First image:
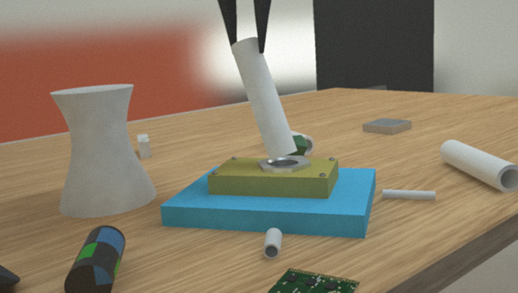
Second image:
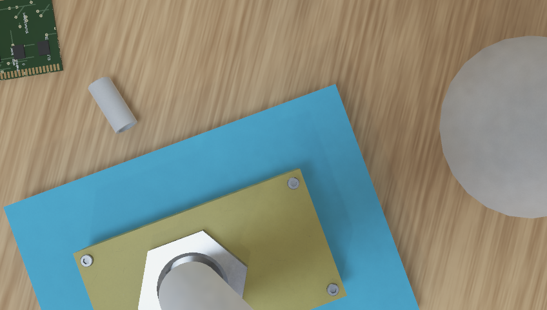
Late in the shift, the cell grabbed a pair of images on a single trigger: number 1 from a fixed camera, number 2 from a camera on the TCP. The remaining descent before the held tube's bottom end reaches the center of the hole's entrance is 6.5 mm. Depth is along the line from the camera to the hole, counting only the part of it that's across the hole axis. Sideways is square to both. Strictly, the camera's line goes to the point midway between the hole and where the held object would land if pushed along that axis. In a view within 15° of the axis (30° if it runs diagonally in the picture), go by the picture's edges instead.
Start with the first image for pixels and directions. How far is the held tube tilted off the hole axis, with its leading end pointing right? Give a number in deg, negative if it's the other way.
16
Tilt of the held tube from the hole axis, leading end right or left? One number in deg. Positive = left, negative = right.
-16
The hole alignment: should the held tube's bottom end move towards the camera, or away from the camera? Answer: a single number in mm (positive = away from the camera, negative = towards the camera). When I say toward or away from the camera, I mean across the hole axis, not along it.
-0.4
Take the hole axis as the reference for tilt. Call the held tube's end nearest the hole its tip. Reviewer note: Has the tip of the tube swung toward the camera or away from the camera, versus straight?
The tip has swung 12° toward the camera.
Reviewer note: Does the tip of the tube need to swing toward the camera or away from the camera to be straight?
The tip needs to swing 12° away from the camera.
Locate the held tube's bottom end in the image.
(283, 155)
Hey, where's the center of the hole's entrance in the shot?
(283, 161)
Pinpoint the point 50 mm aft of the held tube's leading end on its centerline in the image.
(266, 107)
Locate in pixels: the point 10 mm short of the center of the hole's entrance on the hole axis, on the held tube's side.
(282, 151)
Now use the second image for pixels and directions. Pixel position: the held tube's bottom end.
(190, 293)
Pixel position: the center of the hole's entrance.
(192, 288)
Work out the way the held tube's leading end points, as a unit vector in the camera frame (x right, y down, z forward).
[-0.35, 0.01, 0.94]
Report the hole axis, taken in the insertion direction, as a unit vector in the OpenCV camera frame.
[-0.02, 0.01, 1.00]
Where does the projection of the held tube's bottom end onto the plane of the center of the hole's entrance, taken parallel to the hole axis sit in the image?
(192, 289)
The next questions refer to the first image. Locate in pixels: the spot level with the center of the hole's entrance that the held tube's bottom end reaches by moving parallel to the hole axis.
(283, 161)
